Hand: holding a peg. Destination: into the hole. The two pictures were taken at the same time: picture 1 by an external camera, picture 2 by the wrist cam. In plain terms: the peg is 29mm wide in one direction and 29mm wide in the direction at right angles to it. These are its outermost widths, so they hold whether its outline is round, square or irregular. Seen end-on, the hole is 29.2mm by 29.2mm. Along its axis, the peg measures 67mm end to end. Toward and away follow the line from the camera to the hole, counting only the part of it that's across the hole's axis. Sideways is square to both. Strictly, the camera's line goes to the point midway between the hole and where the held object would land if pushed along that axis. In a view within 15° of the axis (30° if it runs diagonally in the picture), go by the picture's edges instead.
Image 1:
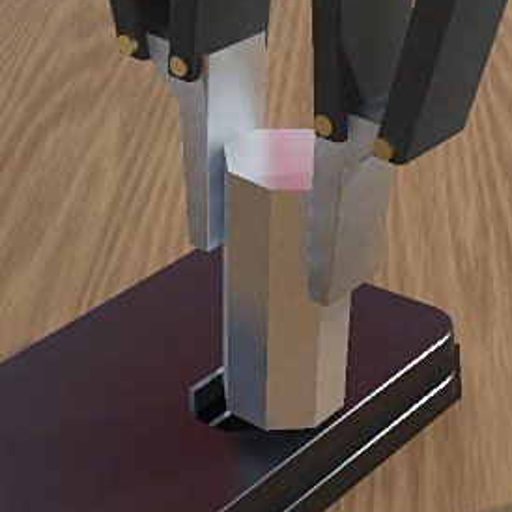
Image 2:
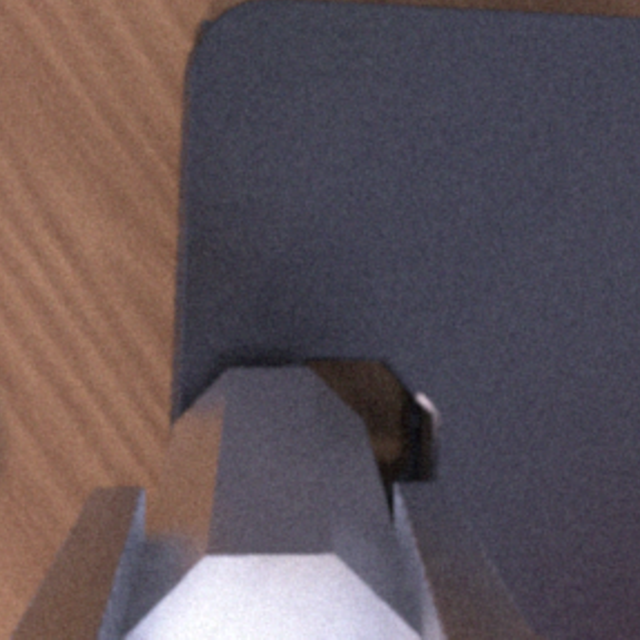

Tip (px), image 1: (283, 393)
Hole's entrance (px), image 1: (250, 395)
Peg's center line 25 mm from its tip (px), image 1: (286, 311)
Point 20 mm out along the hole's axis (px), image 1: (240, 330)
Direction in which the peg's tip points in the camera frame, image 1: [-0.12, 0.80, 0.59]
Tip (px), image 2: (269, 461)
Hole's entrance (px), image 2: (344, 454)
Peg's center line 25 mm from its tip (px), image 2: (269, 527)
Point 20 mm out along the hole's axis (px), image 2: (372, 494)
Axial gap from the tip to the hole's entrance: 0.57 cm
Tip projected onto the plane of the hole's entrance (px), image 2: (264, 451)
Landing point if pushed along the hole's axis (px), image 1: (285, 411)
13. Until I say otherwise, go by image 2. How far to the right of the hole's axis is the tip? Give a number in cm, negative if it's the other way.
-1.06
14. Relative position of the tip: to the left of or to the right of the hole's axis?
Left
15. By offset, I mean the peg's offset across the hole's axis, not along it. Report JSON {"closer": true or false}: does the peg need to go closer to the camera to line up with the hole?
{"closer": false}
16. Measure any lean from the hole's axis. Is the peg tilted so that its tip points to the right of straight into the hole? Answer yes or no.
yes
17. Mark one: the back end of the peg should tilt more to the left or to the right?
right
